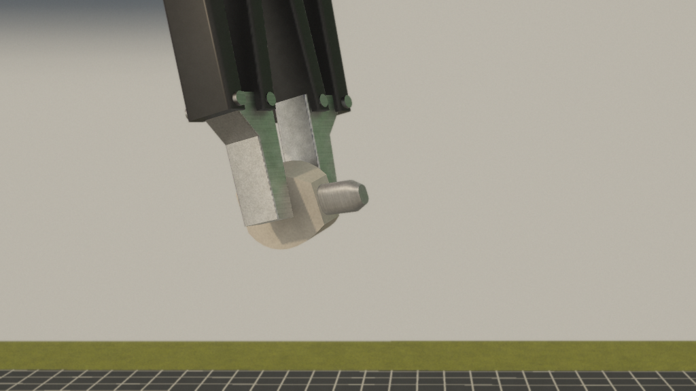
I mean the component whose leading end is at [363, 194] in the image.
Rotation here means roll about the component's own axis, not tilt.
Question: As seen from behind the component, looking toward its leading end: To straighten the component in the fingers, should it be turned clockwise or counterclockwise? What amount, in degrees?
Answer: Counterclockwise, 16.1 deg
